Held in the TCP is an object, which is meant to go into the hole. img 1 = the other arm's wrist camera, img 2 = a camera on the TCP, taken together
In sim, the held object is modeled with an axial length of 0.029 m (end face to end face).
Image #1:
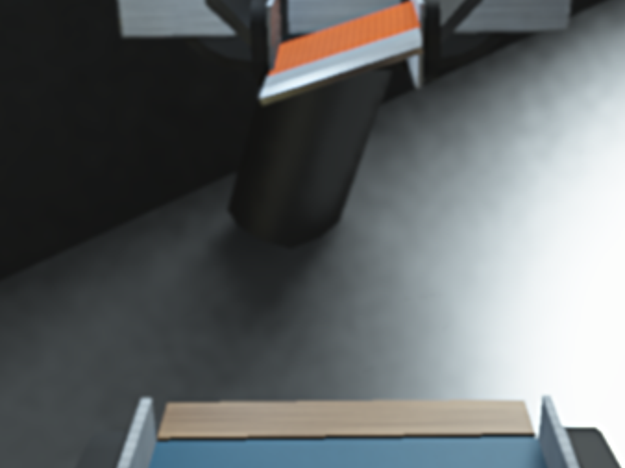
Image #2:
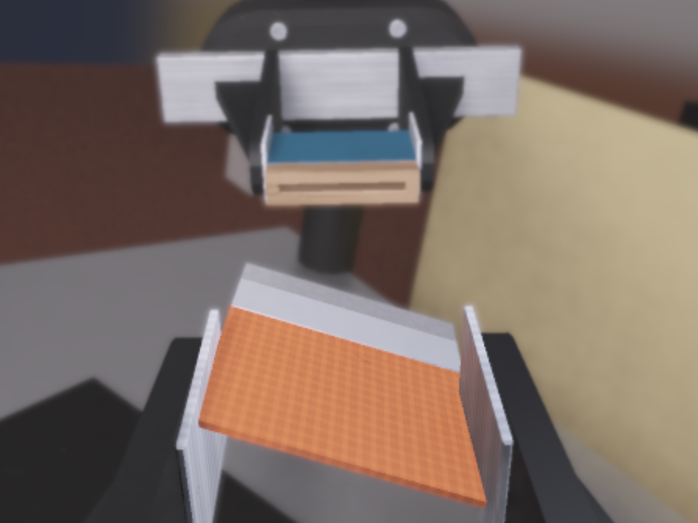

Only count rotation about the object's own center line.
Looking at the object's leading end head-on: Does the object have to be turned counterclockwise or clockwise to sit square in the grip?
Clockwise
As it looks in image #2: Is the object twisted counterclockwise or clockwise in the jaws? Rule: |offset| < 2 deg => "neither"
Clockwise
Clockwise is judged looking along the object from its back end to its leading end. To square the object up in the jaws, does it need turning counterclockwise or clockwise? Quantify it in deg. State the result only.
Counterclockwise, 18 deg
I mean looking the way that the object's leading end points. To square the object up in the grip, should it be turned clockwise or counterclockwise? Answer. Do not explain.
Counterclockwise
